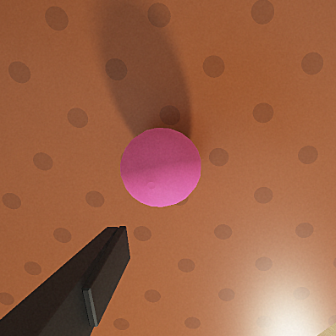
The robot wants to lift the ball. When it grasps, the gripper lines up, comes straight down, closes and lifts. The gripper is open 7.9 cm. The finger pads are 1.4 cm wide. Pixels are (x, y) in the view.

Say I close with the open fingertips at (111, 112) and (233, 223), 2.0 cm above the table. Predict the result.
It's held firmly, and lifts cleanly.
